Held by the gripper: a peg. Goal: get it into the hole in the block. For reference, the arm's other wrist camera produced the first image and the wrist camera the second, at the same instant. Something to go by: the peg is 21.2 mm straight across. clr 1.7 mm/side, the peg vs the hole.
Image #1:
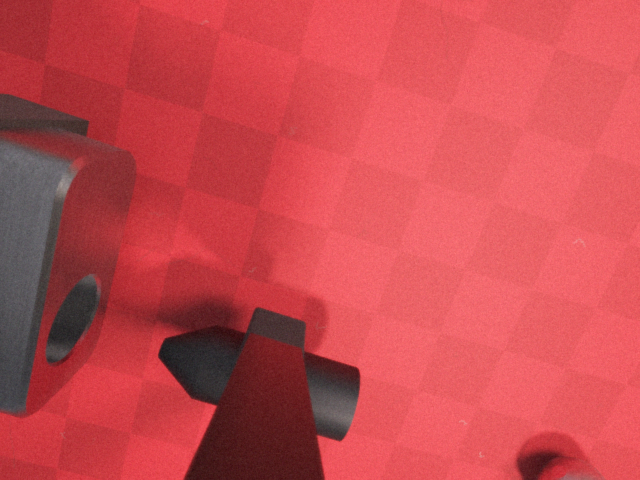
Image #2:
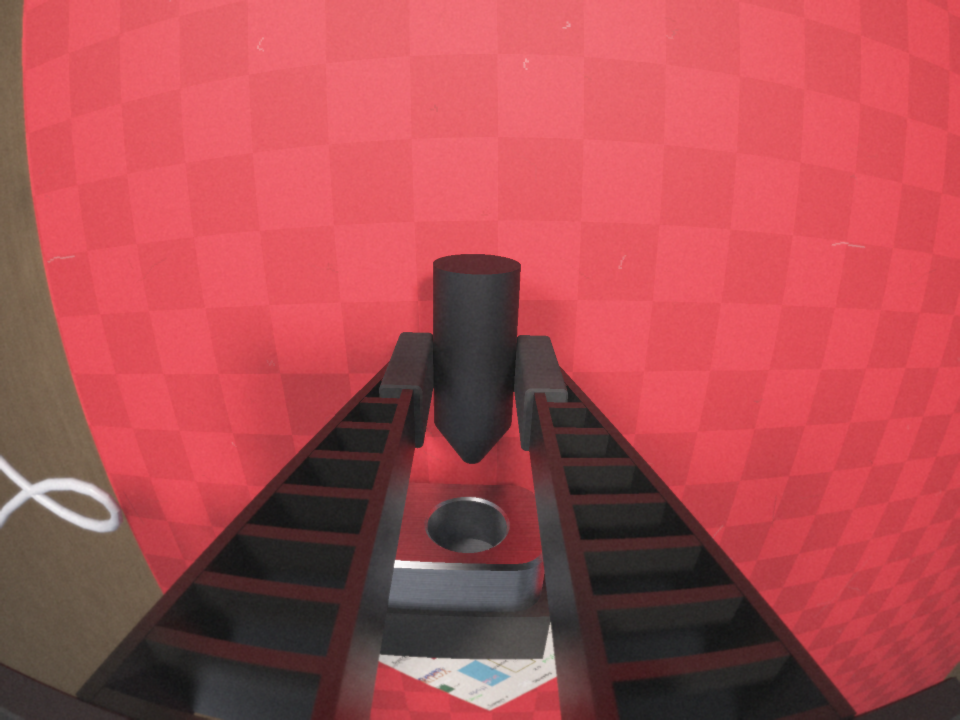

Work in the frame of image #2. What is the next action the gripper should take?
It's lined up and straight, so slide it straight in.
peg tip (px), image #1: [162, 347]
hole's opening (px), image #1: [75, 319]
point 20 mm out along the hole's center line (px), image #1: [146, 340]
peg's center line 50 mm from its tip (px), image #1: [328, 397]
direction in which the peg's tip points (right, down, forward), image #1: [-0.95, -0.31, -0.08]
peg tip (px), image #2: [471, 458]
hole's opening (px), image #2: [467, 523]
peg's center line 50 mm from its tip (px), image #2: [476, 286]
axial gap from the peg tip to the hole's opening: 24.6 mm
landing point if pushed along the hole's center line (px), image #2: [470, 522]
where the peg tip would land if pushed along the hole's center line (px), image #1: [75, 322]
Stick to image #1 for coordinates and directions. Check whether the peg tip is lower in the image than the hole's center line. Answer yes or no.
yes
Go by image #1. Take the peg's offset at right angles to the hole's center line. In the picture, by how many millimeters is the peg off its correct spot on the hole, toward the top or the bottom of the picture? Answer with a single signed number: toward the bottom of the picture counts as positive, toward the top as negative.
+0.7 mm
